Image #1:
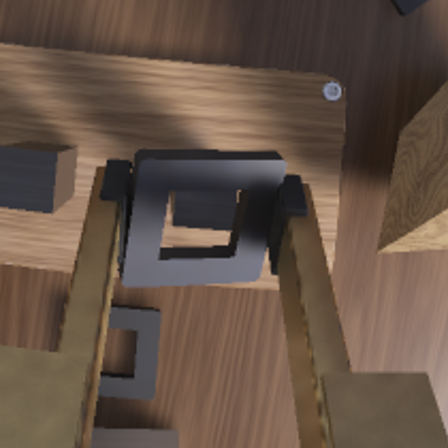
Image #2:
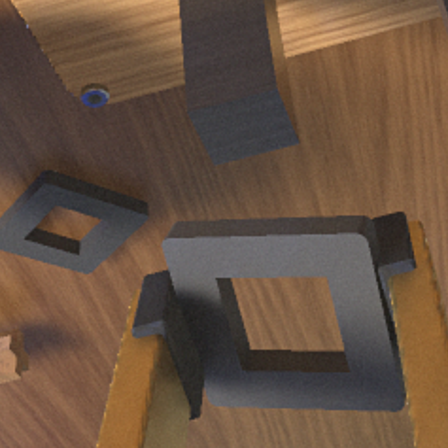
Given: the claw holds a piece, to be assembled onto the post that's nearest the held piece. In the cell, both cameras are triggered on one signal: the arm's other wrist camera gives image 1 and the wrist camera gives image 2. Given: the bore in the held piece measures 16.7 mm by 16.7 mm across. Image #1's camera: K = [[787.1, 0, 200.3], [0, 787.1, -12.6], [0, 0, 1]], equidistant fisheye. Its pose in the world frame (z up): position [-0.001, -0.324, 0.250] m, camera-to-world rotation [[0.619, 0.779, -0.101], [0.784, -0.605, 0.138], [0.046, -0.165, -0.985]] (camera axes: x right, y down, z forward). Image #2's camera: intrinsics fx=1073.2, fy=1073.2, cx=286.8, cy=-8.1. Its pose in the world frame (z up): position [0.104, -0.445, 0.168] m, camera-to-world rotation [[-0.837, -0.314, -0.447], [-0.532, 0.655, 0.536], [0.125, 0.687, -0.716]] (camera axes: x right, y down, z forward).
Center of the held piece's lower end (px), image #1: [197, 213]
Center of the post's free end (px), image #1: [206, 198]
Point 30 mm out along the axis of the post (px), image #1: [213, 212]
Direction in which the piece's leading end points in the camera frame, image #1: [-0.28, -0.29, 0.91]
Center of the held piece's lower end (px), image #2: [291, 304]
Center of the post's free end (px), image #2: [244, 128]
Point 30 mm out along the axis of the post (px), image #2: [264, 283]
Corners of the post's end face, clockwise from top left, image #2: [187, 112], [277, 88], [299, 143], [214, 165]
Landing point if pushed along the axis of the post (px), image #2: [265, 123]
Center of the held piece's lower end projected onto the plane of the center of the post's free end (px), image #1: [191, 197]

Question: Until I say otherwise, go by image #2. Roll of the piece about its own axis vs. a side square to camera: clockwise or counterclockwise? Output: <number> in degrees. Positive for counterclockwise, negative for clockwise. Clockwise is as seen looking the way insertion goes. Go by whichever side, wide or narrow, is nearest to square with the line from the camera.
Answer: 30

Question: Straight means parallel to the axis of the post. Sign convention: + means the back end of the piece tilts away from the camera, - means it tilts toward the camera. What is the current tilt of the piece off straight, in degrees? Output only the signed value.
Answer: -22

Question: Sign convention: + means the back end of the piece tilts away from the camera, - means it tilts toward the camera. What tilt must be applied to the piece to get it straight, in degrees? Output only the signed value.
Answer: +22

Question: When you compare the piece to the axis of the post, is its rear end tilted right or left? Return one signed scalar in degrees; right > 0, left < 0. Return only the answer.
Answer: -21

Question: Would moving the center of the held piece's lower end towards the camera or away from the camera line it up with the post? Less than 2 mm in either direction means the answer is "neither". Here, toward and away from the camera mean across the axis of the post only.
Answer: neither

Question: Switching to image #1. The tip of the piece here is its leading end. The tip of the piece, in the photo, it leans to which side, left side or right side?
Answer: left
